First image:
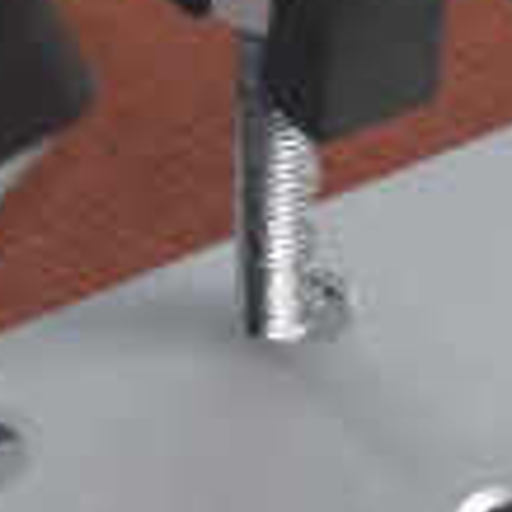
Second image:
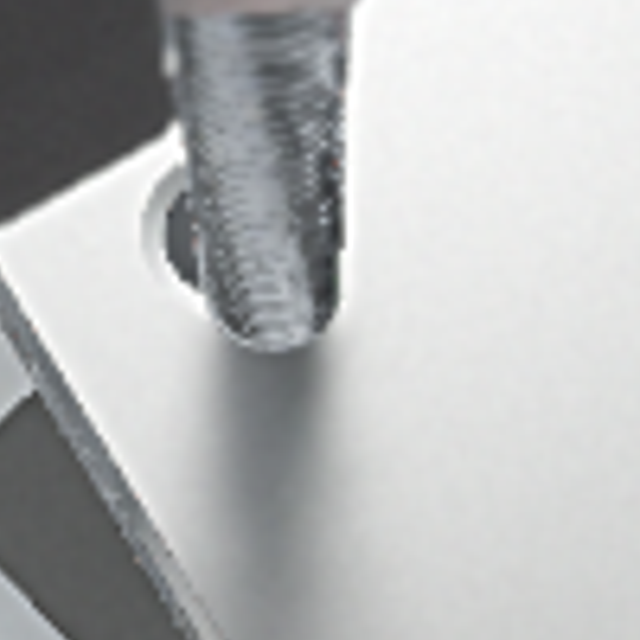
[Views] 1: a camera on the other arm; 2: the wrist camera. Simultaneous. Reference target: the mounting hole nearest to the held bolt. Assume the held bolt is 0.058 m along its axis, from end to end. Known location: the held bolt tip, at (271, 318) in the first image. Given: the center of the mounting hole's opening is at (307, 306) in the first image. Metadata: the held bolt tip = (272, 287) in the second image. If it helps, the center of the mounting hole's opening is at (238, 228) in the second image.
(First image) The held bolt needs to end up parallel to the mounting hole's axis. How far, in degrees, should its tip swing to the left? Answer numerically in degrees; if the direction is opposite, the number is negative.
0
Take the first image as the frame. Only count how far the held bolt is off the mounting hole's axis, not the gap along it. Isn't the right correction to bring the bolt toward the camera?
No
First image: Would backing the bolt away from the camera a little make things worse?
No
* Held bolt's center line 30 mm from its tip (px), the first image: (277, 132)
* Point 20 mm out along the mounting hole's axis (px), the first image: (312, 186)
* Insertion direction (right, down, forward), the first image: [-0.05, 0.82, 0.57]
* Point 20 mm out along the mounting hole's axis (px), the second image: (226, 93)
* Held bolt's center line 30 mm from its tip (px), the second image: (261, 77)
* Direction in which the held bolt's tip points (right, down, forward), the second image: [0.08, 0.43, 0.90]
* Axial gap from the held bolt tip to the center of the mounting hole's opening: 0.2 mm
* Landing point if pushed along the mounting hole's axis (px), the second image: (272, 288)
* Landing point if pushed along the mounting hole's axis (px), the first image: (271, 319)
